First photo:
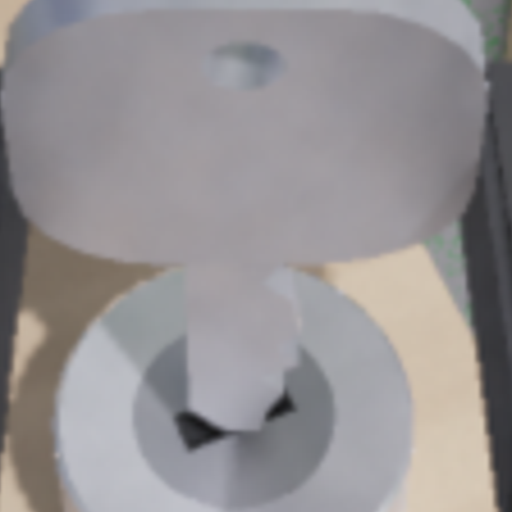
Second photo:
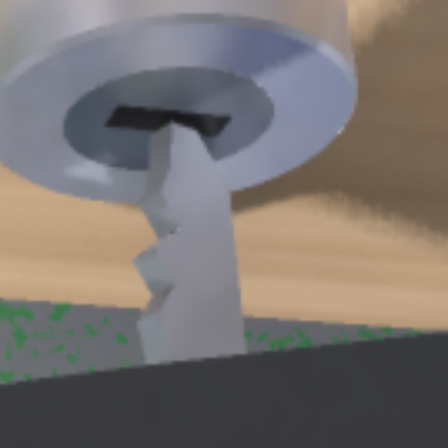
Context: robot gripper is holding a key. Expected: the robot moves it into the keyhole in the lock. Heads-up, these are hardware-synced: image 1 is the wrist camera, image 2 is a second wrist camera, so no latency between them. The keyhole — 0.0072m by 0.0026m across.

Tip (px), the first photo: [244, 416]
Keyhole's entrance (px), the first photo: [234, 413]
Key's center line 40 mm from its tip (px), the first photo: [243, 37]
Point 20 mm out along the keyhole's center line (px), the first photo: [232, 248]
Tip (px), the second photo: [173, 133]
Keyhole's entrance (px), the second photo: [167, 121]
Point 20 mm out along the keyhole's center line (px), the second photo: [197, 440]
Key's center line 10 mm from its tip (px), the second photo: [187, 289]
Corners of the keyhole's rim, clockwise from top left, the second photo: [117, 104], [233, 115], [216, 137], [102, 126]
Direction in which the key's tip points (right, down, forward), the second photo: [-0.03, -0.91, 0.41]
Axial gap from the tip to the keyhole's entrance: 1.4 mm
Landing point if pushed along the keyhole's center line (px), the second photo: [170, 111]
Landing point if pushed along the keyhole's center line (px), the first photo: [244, 427]
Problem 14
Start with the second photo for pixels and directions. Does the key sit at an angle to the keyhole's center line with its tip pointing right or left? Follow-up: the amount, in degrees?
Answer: 0°
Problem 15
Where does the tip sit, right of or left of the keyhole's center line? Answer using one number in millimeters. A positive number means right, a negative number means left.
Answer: 0.2
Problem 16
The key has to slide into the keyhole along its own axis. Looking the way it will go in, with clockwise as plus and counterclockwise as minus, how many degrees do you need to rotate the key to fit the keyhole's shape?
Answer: -23°
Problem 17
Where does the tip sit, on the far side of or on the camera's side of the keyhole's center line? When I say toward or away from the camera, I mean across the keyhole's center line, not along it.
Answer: Camera's side
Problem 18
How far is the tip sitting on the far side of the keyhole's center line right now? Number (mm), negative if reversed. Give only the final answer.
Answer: -1.1
